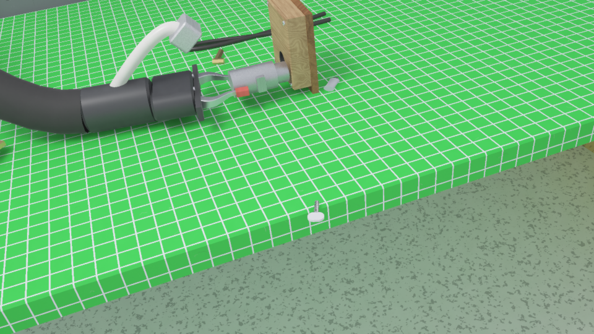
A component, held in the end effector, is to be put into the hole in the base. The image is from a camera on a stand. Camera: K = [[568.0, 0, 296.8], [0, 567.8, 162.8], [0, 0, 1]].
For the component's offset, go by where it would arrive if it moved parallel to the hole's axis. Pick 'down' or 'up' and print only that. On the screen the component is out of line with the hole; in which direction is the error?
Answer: down
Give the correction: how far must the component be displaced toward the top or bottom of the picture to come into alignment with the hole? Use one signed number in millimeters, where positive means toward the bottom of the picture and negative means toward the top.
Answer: -11.2 mm
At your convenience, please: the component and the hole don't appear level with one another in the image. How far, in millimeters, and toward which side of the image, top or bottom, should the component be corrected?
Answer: Toward the top, 11.2 mm
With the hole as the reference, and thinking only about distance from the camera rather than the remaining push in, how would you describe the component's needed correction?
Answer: Further from the camera
